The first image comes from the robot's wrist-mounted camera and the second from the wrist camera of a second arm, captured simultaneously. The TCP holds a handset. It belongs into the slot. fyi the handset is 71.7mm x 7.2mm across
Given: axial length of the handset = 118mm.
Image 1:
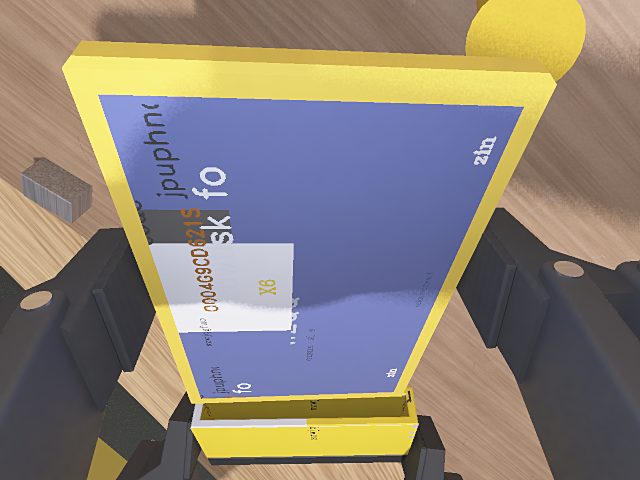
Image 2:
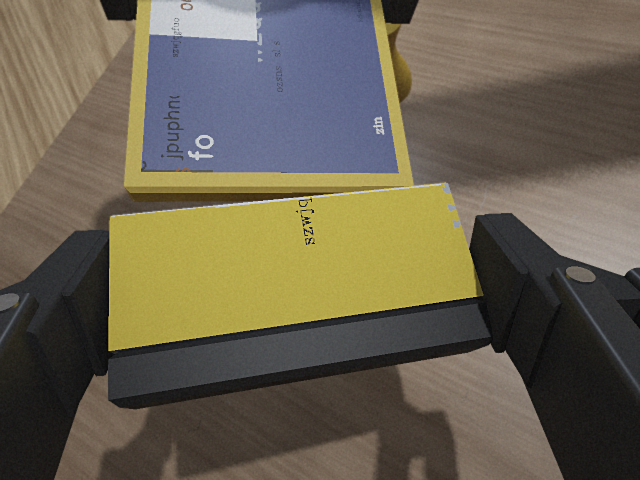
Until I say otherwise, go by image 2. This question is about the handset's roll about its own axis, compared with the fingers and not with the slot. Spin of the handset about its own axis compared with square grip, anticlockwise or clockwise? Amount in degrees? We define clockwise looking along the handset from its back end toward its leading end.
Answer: 0 degrees
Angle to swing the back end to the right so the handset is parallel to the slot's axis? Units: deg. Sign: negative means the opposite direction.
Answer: -5
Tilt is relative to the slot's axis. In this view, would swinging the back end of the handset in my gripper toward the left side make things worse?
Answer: No
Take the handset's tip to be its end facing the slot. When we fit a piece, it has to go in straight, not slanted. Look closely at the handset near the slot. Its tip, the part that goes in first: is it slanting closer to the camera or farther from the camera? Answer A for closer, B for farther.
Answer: B
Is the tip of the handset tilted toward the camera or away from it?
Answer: away
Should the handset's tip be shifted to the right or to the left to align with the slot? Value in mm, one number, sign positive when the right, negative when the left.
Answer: 2.3
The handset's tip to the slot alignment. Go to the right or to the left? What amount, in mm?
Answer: Right, 2.3 mm
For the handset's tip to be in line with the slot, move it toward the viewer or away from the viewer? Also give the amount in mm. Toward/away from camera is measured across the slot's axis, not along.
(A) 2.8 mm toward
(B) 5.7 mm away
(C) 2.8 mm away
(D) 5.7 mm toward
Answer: A
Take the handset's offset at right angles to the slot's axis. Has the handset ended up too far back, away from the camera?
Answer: Yes
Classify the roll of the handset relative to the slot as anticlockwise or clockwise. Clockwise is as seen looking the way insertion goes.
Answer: Anticlockwise
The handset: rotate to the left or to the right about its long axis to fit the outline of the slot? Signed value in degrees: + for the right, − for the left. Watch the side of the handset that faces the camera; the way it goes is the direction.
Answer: -3
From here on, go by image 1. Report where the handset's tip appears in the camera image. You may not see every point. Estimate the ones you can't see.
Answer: (298, 391)
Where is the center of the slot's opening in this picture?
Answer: (304, 406)
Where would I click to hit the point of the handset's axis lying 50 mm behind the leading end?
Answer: (303, 312)
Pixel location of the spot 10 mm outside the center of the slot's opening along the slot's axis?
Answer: (303, 393)
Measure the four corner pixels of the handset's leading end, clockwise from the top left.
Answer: (197, 387), (394, 381), (397, 394), (196, 401)
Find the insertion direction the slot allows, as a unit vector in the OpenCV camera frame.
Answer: [0.01, 0.71, 0.71]
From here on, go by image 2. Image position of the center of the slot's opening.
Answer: (288, 210)
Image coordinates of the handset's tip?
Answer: (277, 196)
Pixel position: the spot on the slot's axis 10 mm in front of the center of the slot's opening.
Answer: (282, 175)
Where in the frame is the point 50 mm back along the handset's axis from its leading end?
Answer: (268, 43)
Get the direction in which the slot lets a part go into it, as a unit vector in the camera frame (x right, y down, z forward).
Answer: [0.17, 0.92, -0.37]
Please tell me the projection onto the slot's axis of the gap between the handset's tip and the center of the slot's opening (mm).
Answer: 5.6 mm
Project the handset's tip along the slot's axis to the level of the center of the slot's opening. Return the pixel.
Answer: (280, 216)
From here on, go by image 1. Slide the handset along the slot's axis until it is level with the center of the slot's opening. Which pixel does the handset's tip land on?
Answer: (299, 398)
